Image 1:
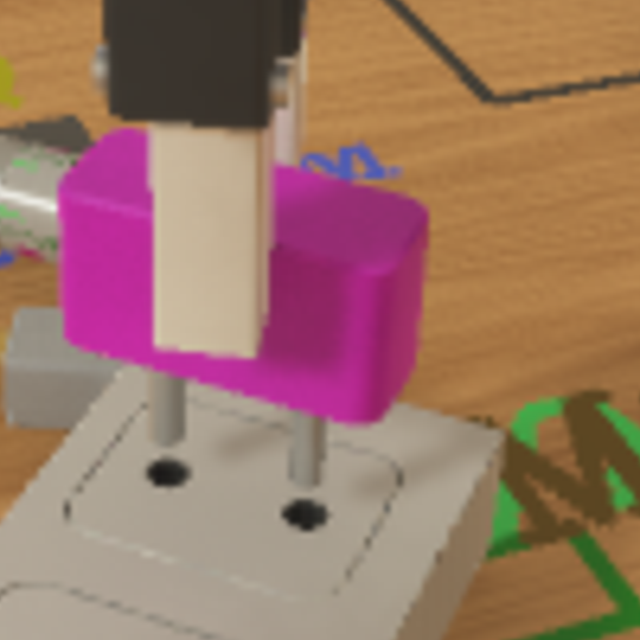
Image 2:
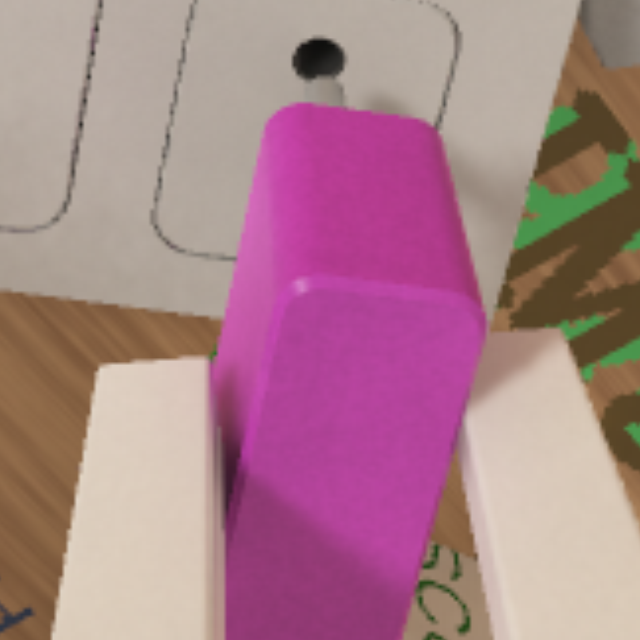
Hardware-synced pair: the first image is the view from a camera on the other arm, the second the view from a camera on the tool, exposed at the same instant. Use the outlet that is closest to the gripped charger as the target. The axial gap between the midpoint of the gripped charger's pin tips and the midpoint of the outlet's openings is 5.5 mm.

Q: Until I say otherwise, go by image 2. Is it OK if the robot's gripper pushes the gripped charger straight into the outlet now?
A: Yes. It's lined up and straight, so slide it straight in.
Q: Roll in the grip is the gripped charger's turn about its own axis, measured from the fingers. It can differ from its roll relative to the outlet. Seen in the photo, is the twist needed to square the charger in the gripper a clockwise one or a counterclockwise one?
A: It's a counterclockwise twist.
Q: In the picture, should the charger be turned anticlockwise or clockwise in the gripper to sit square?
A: anticlockwise
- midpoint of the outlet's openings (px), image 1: (236, 493)
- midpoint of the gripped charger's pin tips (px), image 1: (235, 459)
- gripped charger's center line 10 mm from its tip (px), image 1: (237, 396)
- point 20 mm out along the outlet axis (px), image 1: (239, 368)
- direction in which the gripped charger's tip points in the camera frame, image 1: [-0.01, 0.75, 0.66]
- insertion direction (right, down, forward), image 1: [-0.01, 0.75, 0.66]
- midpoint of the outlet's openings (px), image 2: (303, 132)
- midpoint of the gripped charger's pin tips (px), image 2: (307, 164)
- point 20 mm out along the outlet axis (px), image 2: (316, 266)
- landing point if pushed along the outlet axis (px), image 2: (303, 130)
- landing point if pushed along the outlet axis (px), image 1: (234, 493)
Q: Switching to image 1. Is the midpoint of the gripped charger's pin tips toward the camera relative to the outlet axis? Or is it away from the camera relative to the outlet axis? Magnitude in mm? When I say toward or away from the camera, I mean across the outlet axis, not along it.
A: away, 0.1 mm
